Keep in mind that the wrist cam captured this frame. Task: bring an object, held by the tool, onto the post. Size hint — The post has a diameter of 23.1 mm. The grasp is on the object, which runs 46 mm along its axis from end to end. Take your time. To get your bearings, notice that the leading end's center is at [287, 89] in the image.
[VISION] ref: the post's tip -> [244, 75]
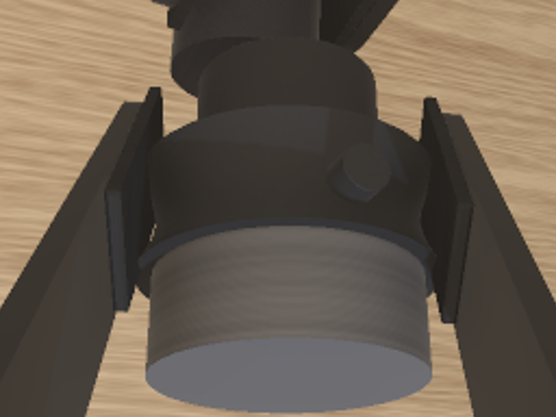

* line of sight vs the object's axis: 57°
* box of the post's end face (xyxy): [170, 36, 318, 108]
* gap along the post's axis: 2.0 mm
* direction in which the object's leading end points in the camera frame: [-0.01, -0.91, 0.41]
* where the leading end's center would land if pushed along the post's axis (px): [287, 77]
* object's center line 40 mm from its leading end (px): [288, 336]

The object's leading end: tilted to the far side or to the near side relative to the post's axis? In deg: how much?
far side, 6°

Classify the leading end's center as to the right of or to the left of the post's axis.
right

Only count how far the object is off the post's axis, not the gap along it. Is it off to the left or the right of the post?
right
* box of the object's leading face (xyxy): [198, 35, 375, 134]
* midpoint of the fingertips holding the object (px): [291, 143]
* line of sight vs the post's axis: 62°

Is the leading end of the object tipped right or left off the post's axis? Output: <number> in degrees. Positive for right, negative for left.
-2
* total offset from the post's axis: 6.8 mm
